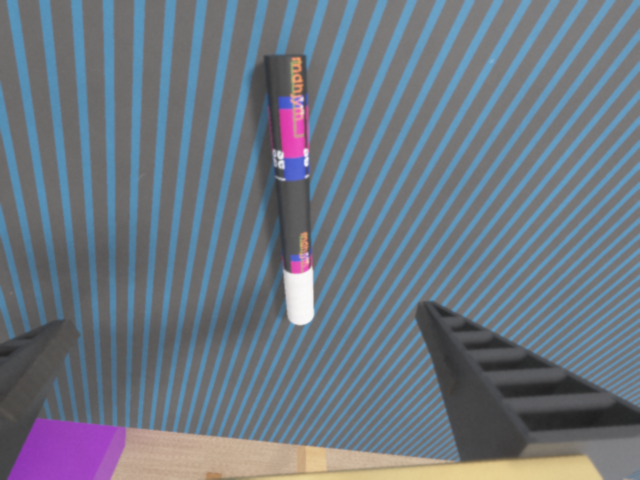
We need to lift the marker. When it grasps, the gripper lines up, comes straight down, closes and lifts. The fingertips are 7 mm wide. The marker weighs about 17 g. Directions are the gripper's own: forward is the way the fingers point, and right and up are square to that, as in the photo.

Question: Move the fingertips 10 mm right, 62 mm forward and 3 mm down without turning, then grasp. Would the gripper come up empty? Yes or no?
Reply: Yes

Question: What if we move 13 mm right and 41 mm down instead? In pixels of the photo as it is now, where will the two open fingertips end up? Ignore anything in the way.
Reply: (165, 399) and (432, 383)

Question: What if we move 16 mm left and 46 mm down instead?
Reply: (89, 410) and (354, 394)

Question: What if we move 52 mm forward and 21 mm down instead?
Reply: (165, 268) and (375, 258)

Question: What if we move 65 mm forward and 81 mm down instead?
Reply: (203, 329) and (362, 321)
